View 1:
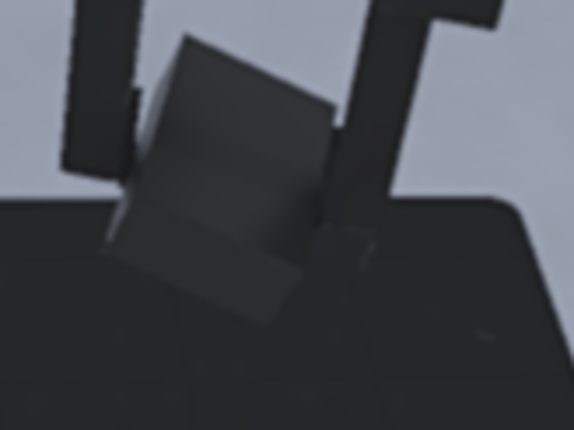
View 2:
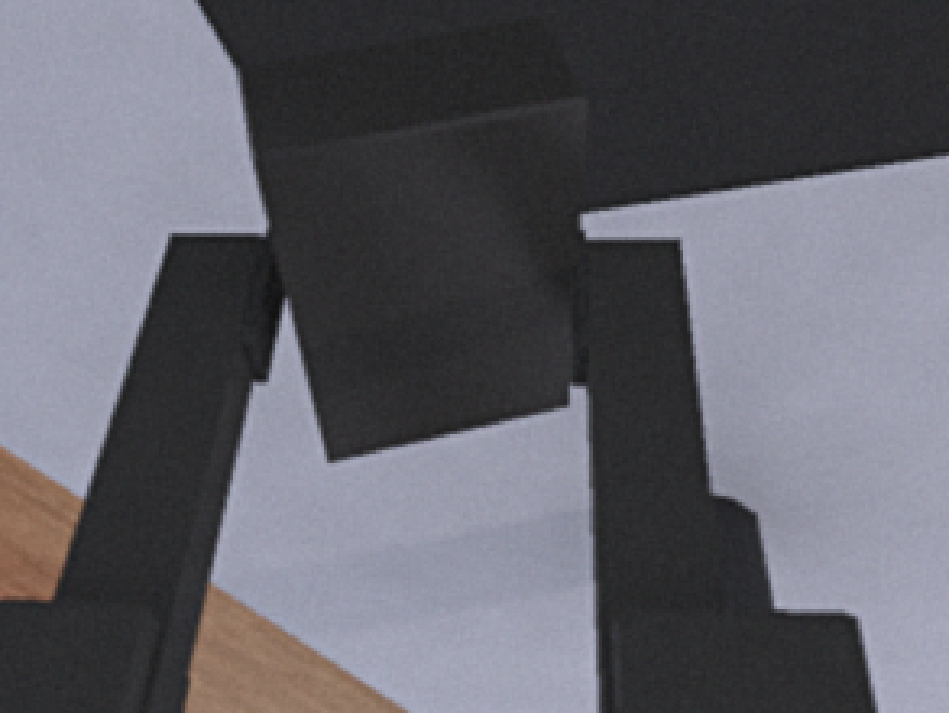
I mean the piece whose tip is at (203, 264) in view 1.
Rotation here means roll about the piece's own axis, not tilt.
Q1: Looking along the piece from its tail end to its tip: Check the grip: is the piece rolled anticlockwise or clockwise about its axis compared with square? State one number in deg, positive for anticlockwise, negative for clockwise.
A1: 17
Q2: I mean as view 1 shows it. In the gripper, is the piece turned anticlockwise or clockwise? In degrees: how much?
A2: 17 degrees clockwise
